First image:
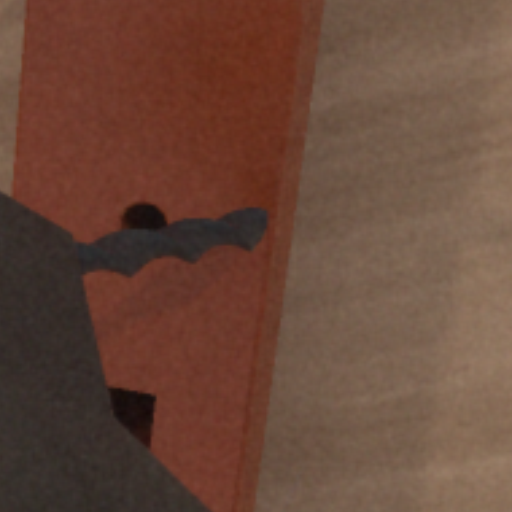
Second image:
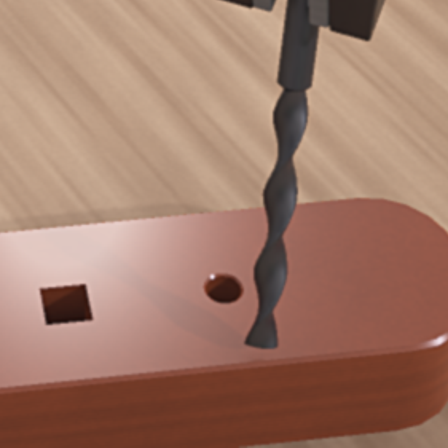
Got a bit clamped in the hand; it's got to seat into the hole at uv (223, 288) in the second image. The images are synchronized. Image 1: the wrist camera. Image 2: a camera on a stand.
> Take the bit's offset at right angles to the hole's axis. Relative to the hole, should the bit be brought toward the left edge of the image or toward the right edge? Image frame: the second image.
It should be brought toward the left edge.
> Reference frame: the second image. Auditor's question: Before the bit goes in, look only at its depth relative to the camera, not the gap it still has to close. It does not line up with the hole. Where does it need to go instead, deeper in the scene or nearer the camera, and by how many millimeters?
Deeper in the scene, 9.2 mm
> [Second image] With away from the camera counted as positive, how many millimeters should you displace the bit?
9.2 mm
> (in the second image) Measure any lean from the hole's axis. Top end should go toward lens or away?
toward
